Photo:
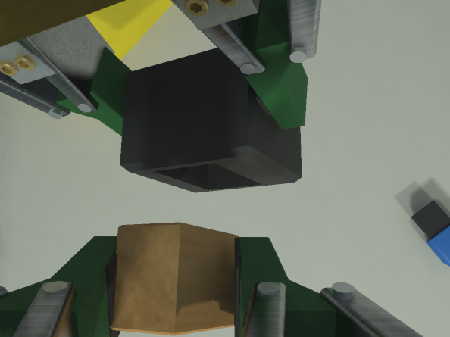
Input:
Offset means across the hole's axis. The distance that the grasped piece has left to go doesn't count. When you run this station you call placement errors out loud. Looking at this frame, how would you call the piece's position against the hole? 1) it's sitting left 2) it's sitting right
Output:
1
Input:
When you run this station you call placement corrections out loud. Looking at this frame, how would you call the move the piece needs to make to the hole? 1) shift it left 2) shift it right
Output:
2
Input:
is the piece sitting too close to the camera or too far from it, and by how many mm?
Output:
too close to the camera, 40.4 mm
